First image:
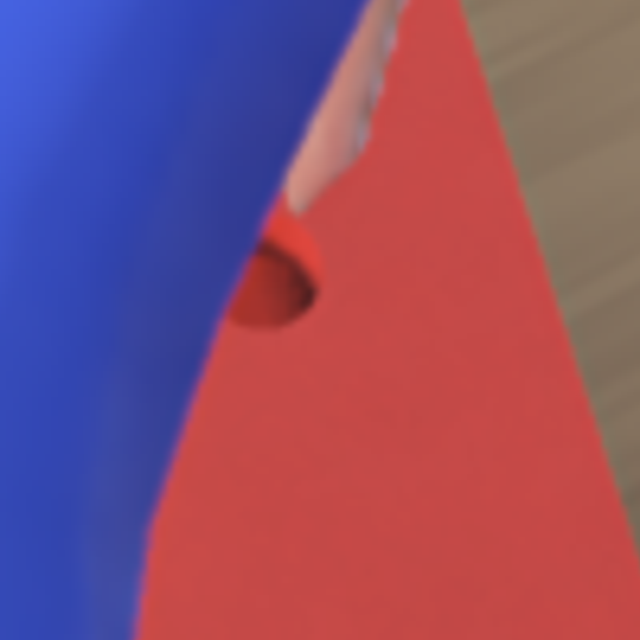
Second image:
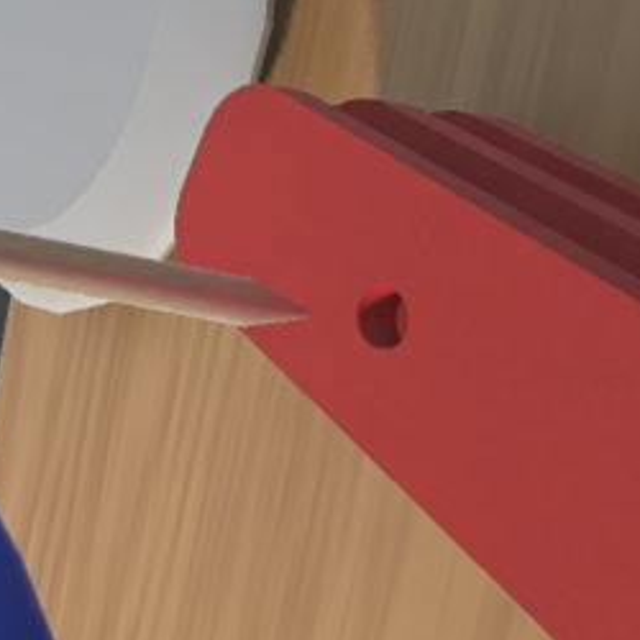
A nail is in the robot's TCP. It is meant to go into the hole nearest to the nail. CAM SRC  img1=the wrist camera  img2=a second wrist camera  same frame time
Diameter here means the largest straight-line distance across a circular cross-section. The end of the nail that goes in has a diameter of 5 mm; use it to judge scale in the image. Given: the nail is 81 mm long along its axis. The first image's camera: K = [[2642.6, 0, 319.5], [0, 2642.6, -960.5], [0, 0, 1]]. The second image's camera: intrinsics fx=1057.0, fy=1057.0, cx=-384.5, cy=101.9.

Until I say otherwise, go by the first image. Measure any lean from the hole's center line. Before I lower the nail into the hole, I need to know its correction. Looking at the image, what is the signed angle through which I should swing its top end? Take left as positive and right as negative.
5°
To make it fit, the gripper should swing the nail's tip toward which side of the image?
Right
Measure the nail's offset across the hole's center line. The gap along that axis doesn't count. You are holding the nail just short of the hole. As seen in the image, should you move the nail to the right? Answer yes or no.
No
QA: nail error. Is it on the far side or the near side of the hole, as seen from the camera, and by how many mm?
Near side, 2.4 mm
